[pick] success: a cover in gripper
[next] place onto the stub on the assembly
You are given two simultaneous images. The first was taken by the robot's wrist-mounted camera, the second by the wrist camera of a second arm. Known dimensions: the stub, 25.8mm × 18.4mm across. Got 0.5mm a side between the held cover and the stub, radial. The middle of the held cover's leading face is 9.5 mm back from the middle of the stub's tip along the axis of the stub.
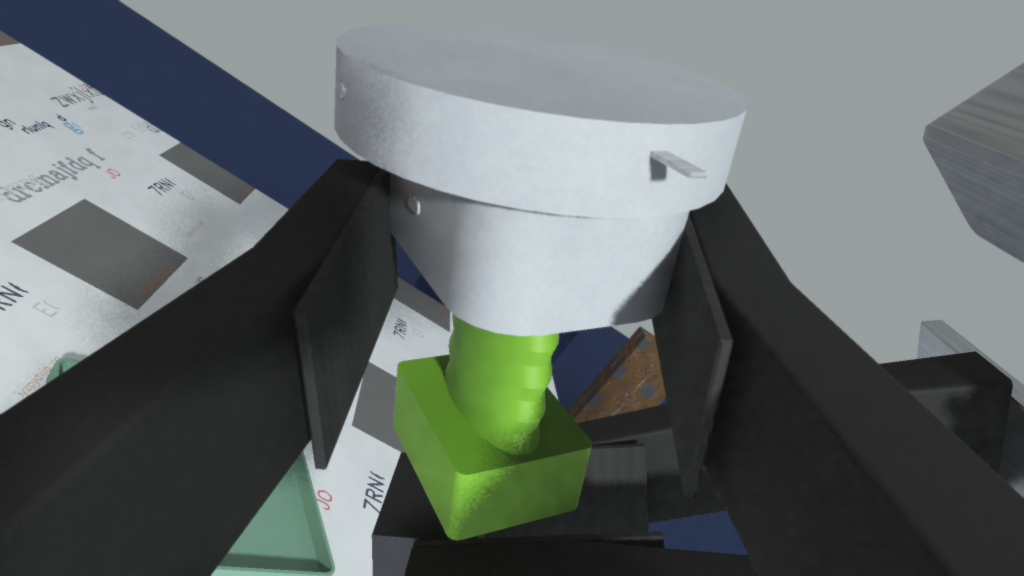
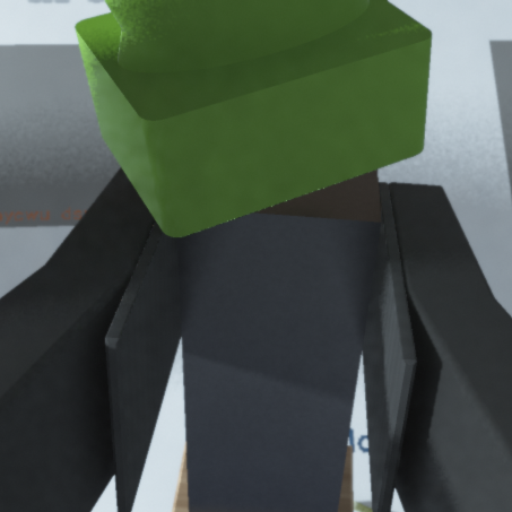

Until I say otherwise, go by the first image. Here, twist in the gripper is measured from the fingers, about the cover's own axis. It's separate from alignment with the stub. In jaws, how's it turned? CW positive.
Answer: -29°
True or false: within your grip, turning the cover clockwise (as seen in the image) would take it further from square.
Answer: False
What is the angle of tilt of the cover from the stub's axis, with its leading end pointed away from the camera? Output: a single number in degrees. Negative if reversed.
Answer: +7
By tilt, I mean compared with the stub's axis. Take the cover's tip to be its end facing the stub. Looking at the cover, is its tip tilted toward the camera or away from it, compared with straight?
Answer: away
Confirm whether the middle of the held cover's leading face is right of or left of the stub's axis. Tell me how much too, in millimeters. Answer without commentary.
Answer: Right, 8 mm
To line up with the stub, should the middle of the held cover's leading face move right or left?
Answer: Left
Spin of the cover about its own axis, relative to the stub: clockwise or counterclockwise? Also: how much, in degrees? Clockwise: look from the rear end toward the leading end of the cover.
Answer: Counterclockwise, 30 deg
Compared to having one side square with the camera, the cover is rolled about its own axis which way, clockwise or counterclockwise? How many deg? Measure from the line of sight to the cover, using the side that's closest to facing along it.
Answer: Counterclockwise, 29 deg
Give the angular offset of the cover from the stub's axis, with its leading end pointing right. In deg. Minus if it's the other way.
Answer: -5
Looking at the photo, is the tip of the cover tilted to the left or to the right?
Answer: To the left.
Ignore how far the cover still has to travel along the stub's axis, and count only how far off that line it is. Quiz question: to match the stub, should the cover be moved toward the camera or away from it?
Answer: Away from it
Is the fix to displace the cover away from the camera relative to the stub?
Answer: Yes
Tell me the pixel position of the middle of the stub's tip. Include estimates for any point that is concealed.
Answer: (435, 493)
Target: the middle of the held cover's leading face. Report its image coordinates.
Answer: (480, 463)
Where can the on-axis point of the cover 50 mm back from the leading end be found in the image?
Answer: (519, 209)
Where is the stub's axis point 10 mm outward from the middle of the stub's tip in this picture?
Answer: (435, 449)
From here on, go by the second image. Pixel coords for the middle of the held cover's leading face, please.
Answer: (258, 142)
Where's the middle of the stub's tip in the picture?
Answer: (282, 177)
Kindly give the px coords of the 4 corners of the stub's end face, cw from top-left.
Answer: (196, 138), (376, 151), (381, 222), (176, 207)
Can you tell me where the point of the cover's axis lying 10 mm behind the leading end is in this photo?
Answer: (251, 63)
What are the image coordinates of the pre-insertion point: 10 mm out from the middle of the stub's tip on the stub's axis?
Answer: (286, 107)
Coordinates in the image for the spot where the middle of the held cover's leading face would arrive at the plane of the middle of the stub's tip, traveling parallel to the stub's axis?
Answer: (256, 211)
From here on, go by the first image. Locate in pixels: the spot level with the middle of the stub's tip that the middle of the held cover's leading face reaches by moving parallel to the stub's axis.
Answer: (479, 506)
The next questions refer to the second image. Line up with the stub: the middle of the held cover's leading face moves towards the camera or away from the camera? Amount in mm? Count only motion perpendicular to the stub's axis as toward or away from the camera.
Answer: Away, 9 mm
